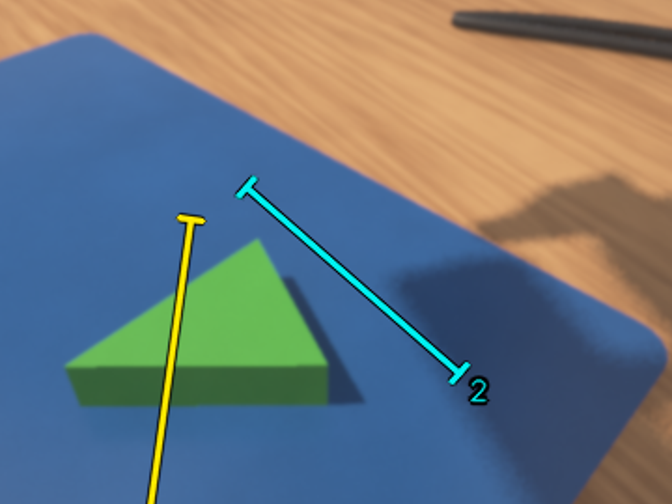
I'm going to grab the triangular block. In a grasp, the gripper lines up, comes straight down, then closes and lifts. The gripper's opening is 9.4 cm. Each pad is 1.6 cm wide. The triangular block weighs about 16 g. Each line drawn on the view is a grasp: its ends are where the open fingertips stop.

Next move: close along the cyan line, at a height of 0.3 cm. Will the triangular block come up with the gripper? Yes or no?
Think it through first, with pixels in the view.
Open fingertips: (246, 187) and (459, 373)
Way in: clear.
Between the pads: nothing. They close 1.0 cm to the side of it.
Answer: No
